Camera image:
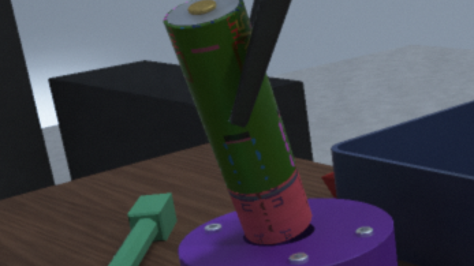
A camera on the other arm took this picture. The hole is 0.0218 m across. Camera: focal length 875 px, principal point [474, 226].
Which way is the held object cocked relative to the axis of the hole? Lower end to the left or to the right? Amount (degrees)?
9 deg right
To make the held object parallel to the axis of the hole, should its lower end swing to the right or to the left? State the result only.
Left
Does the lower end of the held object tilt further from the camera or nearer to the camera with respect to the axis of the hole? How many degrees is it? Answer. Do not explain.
14 deg further
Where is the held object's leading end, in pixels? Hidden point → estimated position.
[278, 223]
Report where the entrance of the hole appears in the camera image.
[279, 232]
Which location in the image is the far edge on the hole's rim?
[277, 221]
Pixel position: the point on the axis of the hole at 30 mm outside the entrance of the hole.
[265, 138]
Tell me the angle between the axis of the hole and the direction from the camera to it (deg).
70
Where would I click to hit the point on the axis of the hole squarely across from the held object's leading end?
[277, 224]
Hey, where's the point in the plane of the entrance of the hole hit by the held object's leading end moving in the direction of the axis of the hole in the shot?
[279, 232]
